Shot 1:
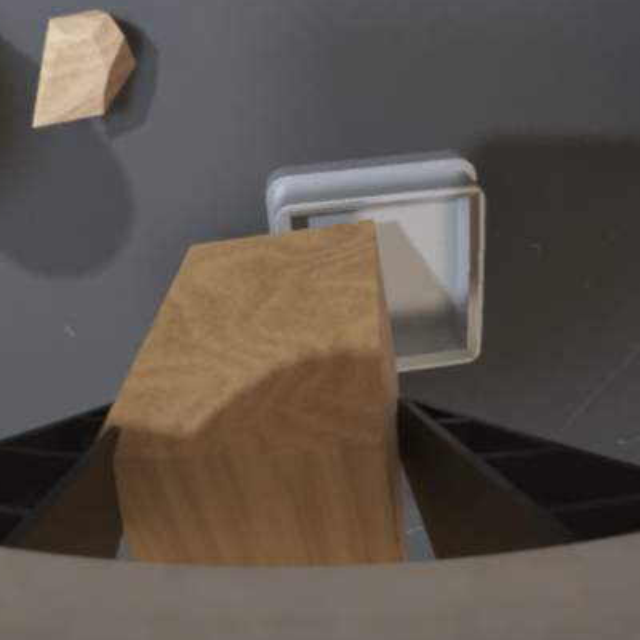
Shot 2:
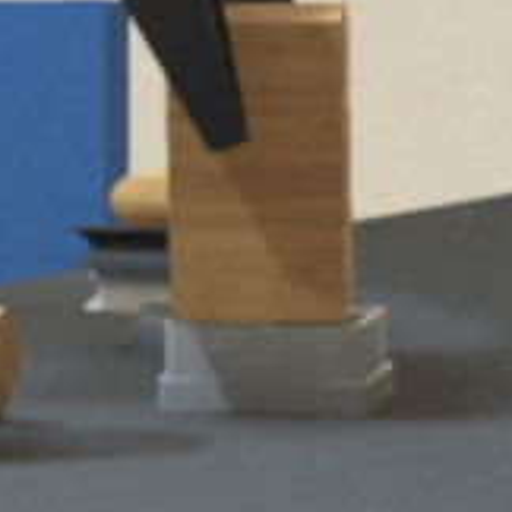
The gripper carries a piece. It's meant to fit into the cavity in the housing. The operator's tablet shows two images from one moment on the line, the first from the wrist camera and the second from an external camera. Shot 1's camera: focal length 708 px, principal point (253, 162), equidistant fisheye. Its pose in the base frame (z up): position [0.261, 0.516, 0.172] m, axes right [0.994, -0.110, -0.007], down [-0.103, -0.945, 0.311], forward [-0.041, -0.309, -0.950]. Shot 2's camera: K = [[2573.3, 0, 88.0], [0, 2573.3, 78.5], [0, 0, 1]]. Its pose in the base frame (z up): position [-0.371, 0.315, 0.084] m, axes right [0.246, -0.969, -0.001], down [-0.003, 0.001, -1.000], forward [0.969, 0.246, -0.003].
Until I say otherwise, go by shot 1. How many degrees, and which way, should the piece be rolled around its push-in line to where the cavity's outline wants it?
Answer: 6.0° clockwise.
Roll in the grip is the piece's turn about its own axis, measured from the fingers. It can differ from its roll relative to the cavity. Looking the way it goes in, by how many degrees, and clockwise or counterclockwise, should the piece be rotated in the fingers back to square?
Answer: It should be rotated 13.1° clockwise back to square.
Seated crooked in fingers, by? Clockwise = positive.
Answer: -13.1°
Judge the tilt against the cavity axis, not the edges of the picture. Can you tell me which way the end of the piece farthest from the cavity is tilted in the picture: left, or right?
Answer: Left
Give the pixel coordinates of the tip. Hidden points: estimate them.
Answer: (298, 311)
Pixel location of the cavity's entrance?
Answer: (386, 291)
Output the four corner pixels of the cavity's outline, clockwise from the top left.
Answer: (290, 219), (472, 199), (468, 352), (305, 372)
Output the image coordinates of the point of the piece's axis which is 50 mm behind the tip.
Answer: (275, 454)
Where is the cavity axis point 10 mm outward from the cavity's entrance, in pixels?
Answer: (393, 311)
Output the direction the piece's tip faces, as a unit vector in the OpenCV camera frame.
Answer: [0.13, -0.32, 0.94]
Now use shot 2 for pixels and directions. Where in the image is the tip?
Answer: (264, 304)
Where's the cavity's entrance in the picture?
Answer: (277, 313)
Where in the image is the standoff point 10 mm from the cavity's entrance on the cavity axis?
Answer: (277, 274)
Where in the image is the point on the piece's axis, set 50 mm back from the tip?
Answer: (260, 105)
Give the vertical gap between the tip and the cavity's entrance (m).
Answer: 0.0042 m
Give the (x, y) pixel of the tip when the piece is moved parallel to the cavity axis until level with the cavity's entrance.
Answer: (264, 321)
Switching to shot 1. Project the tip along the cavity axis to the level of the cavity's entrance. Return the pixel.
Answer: (297, 303)
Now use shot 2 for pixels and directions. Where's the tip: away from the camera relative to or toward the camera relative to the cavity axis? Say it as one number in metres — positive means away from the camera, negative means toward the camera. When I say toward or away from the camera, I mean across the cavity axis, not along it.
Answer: -0.0215
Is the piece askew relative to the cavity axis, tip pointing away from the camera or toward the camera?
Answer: away
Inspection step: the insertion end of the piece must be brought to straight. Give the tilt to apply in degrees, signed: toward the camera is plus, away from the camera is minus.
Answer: 7.2°
